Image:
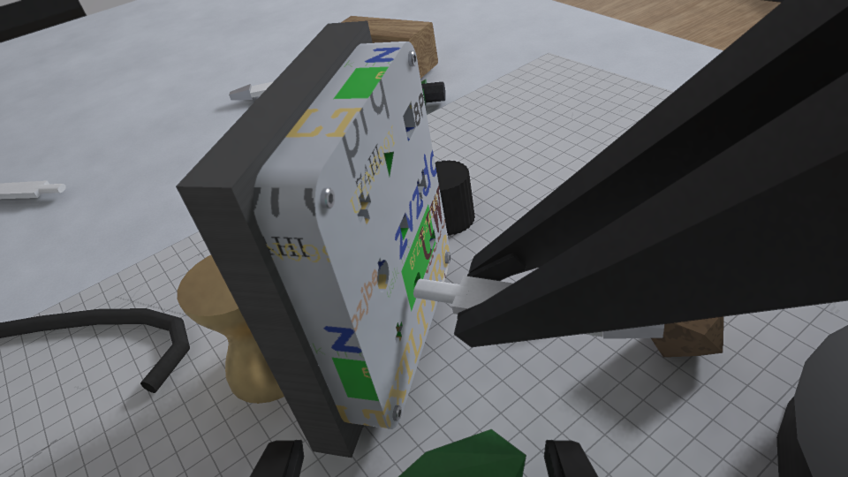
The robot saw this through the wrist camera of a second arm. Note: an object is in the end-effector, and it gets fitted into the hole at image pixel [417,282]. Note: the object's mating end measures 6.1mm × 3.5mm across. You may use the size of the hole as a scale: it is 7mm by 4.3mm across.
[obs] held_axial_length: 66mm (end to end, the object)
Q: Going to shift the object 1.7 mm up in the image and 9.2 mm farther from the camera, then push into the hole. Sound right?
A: No. Swing the object's rear end 4.2° up in the image and 4.4° farther from the camera, pivoting on its tip. Twist it 4.5° clockwise, as seen from its rear end. Then make that move, and guide it straight in.
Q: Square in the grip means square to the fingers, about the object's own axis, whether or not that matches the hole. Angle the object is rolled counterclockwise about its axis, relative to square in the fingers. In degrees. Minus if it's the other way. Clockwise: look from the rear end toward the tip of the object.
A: -0.7
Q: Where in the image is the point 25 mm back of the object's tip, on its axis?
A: [502, 301]
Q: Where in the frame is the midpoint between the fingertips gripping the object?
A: [468, 301]
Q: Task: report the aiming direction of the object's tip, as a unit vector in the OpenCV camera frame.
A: [-0.92, -0.11, 0.37]
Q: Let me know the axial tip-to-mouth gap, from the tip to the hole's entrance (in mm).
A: 3.1
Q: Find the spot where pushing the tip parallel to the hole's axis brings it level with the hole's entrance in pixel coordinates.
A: [407, 287]
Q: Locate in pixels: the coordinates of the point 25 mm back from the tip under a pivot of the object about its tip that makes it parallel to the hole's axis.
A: [504, 294]
